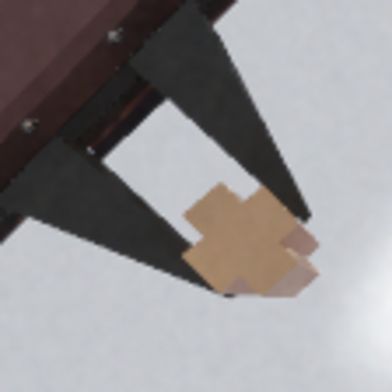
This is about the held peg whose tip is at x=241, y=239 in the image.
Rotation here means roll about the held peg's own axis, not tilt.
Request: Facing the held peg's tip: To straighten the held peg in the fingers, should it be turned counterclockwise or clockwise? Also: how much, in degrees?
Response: 4.7° counterclockwise
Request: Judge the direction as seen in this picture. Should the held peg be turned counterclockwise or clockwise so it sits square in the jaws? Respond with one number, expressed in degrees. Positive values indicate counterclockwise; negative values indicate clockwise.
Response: 4.7
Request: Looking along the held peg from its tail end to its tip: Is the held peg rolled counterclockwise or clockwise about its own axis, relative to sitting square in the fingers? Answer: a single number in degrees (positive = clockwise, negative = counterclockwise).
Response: -4.7
